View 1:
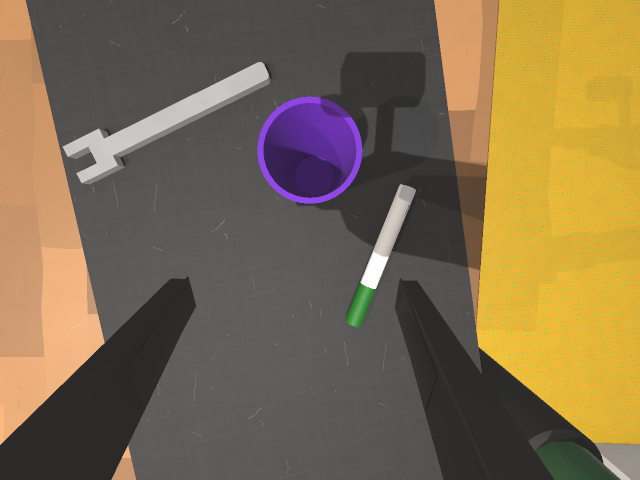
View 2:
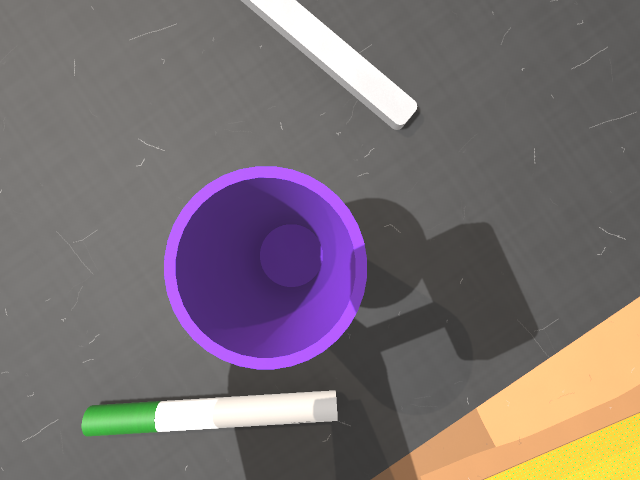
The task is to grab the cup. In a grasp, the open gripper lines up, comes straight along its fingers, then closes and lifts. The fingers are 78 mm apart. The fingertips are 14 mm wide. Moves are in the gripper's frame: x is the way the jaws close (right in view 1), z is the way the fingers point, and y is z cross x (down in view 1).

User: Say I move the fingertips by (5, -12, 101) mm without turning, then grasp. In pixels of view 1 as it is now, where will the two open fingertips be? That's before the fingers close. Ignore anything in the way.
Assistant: (255, 178) and (373, 179)

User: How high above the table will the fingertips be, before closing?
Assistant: 91 mm

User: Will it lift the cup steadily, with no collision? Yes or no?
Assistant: Yes

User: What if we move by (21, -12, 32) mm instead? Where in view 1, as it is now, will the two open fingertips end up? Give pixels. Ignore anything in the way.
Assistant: (260, 226) and (431, 227)

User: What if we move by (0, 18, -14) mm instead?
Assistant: (188, 354) and (398, 356)

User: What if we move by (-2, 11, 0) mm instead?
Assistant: (194, 312) and (389, 314)

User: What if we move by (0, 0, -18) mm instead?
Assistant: (171, 327) and (409, 329)
